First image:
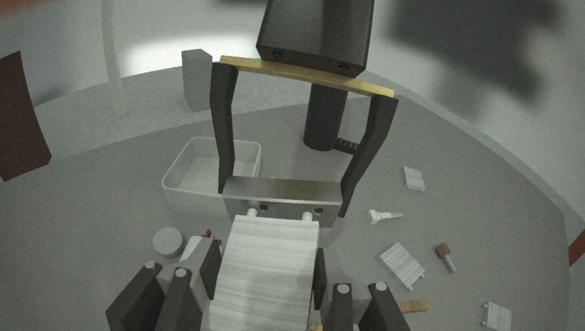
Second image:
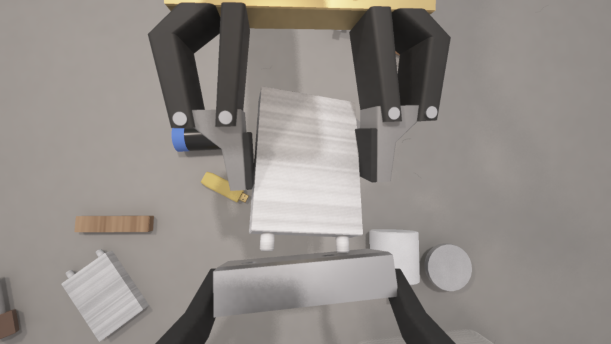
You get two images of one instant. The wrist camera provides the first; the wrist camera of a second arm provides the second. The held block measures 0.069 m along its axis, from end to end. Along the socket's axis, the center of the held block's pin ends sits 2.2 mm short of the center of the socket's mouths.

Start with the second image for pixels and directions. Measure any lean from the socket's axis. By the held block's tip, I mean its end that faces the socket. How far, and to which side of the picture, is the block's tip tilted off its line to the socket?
5° to the left
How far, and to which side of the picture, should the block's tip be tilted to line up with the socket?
5° to the right
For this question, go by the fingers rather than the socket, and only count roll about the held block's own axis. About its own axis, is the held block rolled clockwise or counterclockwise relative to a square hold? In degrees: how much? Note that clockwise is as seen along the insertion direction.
counterclockwise, 10°
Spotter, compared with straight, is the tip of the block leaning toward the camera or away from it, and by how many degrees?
Toward the camera, 7°
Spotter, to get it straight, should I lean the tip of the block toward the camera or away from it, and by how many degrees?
Away from the camera, 7°
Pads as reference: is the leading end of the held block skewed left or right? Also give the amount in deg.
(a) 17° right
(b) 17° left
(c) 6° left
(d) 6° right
c
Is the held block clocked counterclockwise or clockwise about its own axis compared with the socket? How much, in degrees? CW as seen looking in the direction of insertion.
counterclockwise, 9°
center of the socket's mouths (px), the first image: [291, 210]
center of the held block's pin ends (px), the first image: [279, 212]
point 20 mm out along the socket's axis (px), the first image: [289, 242]
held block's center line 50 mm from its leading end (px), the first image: [261, 303]
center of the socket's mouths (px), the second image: [290, 258]
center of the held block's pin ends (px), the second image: [306, 251]
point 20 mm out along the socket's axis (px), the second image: [287, 207]
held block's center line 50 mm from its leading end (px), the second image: [306, 136]
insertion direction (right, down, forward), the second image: [0.08, 0.97, -0.21]
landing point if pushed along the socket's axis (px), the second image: [306, 257]
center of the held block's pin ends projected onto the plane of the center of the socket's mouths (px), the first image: [279, 208]
